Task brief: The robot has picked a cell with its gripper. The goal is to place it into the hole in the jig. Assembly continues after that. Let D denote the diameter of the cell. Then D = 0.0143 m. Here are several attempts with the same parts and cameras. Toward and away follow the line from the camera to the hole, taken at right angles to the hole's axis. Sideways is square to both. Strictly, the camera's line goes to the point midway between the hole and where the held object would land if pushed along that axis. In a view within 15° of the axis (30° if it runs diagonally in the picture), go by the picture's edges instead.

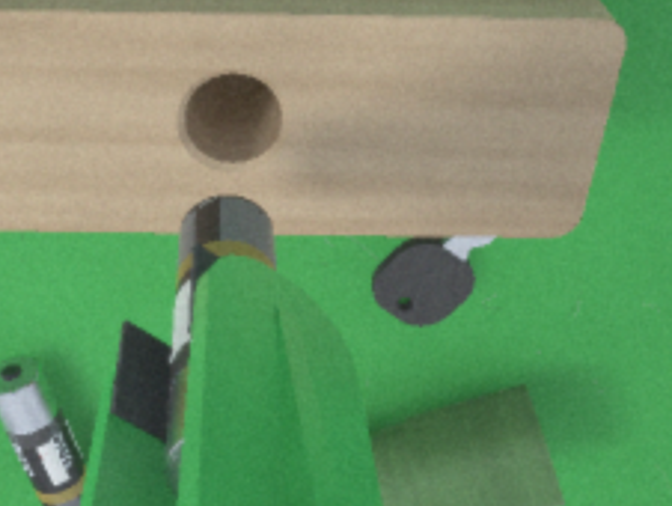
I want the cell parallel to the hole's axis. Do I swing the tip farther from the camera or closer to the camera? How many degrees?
0 deg
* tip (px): (226, 234)
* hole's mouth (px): (233, 122)
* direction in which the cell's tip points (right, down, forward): [0.00, -0.60, 0.80]

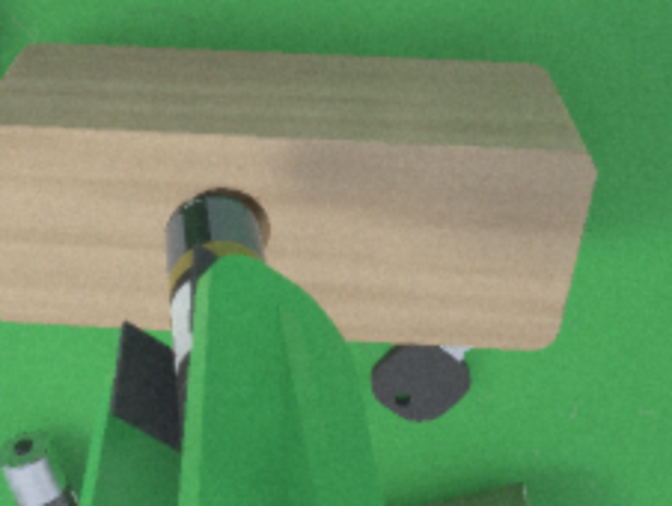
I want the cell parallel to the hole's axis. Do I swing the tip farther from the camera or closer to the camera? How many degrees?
farther, 3 deg
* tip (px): (211, 233)
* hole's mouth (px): (223, 232)
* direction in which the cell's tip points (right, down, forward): [-0.09, -0.61, 0.79]

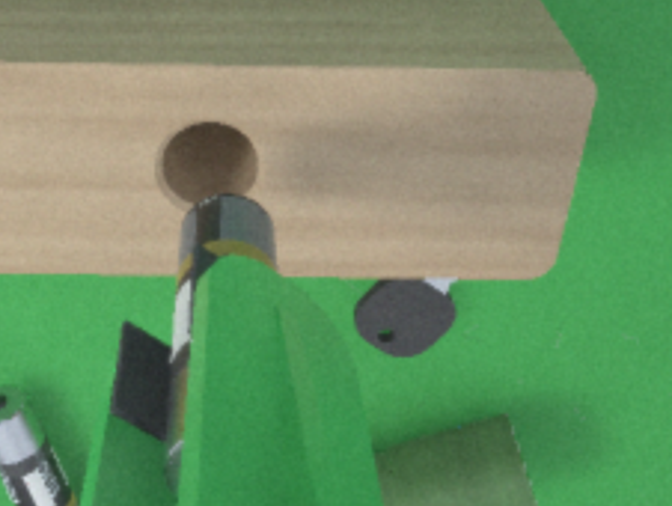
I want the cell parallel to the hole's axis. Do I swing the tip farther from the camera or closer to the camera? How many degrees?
0 deg
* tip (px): (227, 233)
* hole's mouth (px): (210, 169)
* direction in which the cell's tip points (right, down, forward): [0.00, -0.60, 0.80]

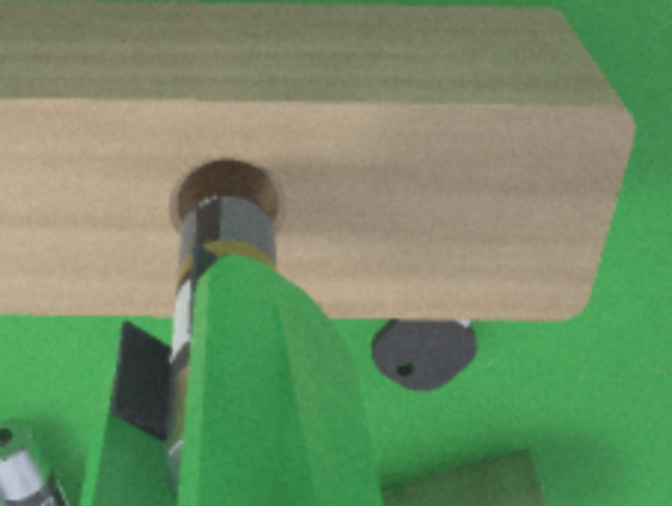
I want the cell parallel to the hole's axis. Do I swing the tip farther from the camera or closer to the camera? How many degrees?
0 deg
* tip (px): (227, 233)
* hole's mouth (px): (227, 208)
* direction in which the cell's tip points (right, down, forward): [0.00, -0.60, 0.80]

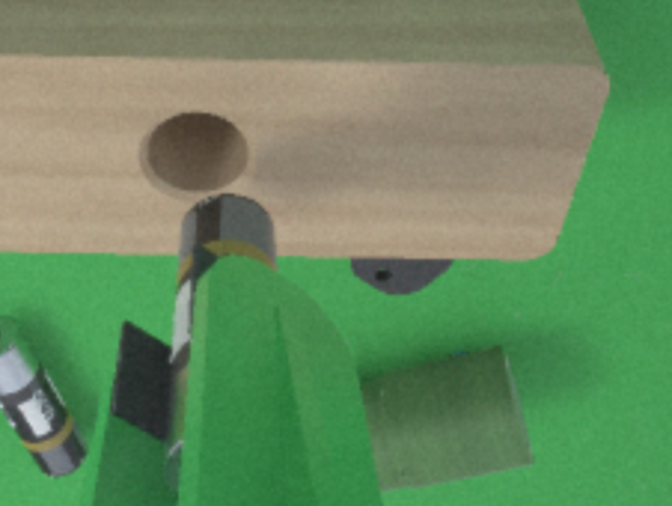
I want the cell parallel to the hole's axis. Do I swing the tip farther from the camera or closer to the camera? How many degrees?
closer, 11 deg
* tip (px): (227, 233)
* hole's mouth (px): (197, 158)
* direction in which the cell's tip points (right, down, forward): [0.00, -0.60, 0.80]

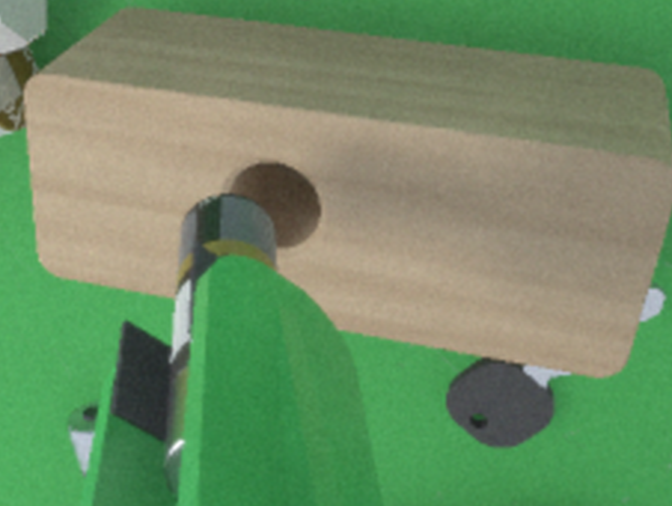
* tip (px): (227, 233)
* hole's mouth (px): (272, 209)
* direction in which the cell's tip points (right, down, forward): [0.00, -0.60, 0.80]
